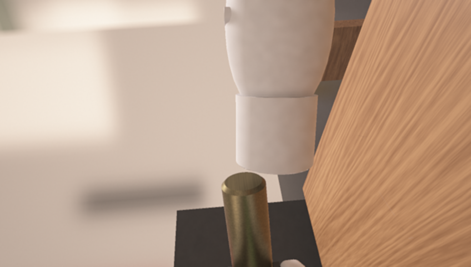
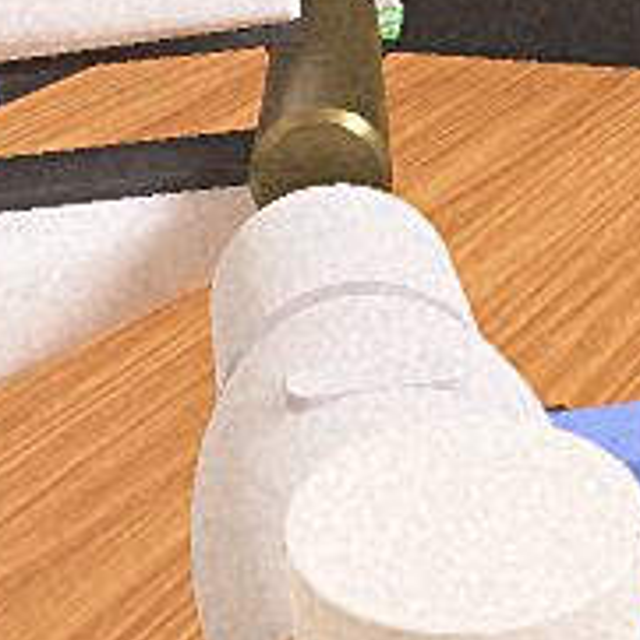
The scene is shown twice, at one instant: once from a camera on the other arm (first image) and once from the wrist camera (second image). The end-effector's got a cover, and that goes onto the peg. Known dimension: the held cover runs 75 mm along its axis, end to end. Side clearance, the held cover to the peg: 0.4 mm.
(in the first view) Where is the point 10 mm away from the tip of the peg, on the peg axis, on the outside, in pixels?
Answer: (238, 141)
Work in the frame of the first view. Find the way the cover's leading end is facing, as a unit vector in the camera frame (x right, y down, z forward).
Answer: [0.00, 0.98, 0.21]
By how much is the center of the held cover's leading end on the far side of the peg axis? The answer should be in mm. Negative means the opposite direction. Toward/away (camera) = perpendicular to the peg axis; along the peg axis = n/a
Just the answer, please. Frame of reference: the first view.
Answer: 0.8
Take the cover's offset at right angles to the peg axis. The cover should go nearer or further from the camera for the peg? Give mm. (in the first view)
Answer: Nearer, 0.8 mm.
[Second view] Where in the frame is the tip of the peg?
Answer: (321, 179)
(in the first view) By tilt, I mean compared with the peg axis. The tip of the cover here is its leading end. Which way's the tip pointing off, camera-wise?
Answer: Toward the camera.
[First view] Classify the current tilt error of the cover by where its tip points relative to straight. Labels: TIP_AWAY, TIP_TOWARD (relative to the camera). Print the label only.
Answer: TIP_TOWARD
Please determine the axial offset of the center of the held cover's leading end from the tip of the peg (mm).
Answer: 4.1
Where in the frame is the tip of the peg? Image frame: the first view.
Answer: (243, 180)
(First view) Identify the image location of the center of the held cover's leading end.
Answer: (274, 161)
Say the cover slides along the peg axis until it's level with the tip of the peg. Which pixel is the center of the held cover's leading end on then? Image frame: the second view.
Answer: (333, 276)
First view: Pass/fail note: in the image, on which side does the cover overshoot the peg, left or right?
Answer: Right
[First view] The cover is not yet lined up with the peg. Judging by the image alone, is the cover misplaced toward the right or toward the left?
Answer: Toward the right
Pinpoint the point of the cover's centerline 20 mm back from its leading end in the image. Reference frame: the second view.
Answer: (366, 440)
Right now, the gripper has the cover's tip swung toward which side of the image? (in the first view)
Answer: Left
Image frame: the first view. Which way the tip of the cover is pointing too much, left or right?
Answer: It points too much to the left.
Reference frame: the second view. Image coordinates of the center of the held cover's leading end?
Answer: (333, 296)
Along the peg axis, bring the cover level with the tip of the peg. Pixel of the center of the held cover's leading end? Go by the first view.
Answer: (275, 176)
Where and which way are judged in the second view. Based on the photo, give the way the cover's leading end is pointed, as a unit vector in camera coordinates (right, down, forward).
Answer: [-0.13, -0.30, 0.95]
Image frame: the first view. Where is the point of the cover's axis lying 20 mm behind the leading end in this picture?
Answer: (276, 75)
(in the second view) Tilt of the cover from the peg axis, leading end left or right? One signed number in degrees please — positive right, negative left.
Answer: -6
